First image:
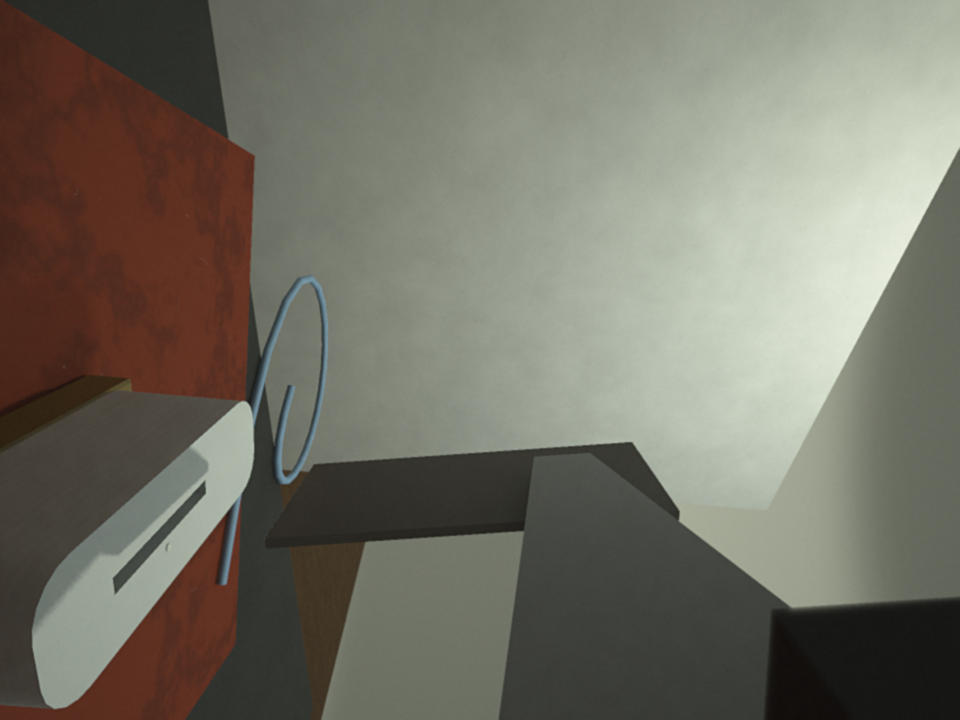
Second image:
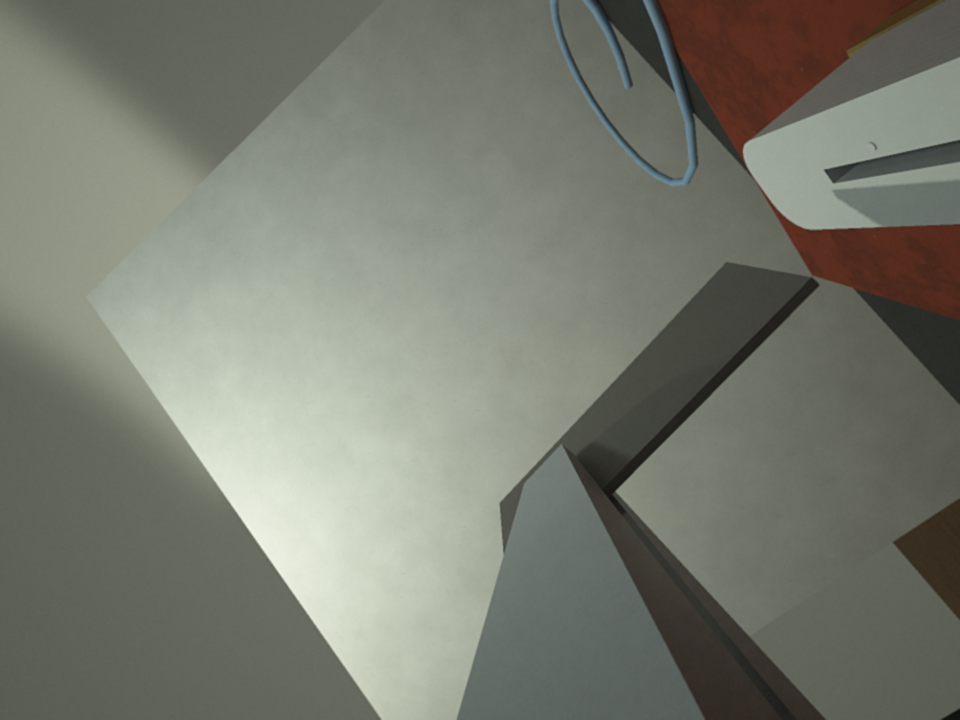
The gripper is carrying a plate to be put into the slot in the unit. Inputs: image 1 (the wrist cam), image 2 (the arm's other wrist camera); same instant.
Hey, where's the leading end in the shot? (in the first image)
(292, 500)
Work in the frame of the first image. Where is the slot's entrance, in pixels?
(166, 529)
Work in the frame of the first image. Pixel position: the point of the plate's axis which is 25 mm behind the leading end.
(392, 494)
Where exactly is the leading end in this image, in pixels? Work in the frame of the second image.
(766, 271)
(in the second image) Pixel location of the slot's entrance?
(885, 165)
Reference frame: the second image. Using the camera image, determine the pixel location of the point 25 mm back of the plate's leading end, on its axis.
(686, 354)
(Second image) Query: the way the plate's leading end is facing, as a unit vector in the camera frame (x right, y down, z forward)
[0.64, -0.74, -0.19]
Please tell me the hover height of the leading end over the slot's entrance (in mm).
27.1
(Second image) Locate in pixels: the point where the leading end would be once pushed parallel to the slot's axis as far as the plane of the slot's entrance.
(872, 189)
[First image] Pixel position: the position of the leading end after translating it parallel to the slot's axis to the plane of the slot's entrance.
(182, 491)
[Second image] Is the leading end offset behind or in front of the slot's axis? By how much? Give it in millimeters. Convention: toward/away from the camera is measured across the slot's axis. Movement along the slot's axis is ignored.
9.5 mm behind
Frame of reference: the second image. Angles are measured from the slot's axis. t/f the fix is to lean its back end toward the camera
true
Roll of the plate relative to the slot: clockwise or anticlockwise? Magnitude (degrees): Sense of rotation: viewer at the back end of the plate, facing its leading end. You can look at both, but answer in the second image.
3° clockwise
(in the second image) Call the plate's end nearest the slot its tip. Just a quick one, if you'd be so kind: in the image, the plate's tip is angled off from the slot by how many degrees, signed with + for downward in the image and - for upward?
-9°
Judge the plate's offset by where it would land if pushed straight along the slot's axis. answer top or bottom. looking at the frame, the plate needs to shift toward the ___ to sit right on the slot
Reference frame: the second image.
top
